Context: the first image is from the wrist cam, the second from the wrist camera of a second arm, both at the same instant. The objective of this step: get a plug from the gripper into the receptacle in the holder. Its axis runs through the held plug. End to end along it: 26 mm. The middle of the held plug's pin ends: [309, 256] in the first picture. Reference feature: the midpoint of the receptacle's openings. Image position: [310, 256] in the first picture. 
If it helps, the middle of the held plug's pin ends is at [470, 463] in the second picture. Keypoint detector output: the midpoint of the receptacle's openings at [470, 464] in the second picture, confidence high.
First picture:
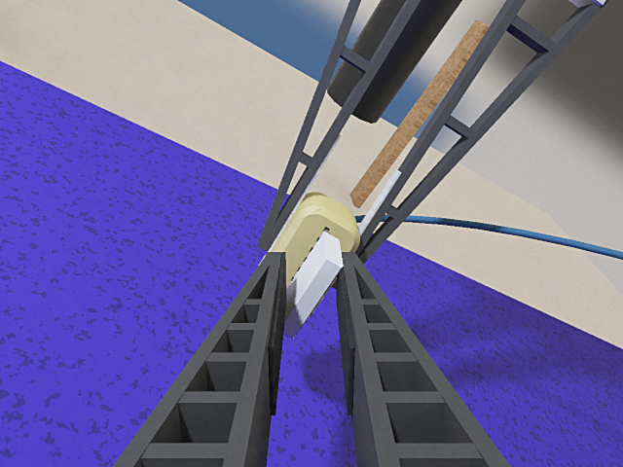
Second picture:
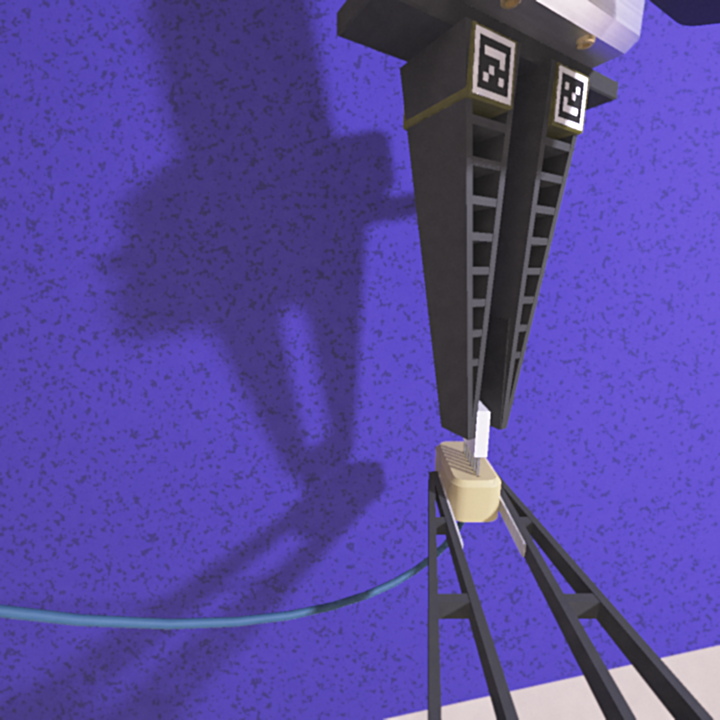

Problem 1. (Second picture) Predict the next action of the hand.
It's lined up and straight, so guide it straight in.
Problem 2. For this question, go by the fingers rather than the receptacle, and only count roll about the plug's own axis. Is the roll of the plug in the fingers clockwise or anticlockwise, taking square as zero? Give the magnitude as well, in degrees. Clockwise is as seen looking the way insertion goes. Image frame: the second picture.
Clockwise, 31 degrees
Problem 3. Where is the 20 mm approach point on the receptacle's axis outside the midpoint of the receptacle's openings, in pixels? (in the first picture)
[309, 287]
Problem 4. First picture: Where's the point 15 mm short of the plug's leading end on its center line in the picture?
[309, 279]
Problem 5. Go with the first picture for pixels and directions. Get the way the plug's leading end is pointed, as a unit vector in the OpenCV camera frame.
[0.00, -0.34, 0.94]
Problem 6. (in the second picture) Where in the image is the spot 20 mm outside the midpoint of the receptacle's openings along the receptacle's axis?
[473, 416]
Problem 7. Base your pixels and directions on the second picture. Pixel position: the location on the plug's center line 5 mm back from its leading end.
[471, 452]
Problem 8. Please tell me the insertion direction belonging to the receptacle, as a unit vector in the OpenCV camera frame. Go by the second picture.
[0.00, 0.98, 0.21]
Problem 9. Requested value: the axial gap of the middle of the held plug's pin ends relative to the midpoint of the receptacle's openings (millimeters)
0 mm
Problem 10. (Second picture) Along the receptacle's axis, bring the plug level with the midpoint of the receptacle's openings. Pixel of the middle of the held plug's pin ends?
[470, 463]
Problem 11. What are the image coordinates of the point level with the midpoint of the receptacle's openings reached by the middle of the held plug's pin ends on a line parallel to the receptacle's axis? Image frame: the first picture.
[309, 256]
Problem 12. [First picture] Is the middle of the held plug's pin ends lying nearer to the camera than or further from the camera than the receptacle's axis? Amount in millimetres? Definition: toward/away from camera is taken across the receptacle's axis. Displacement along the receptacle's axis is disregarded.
0 mm
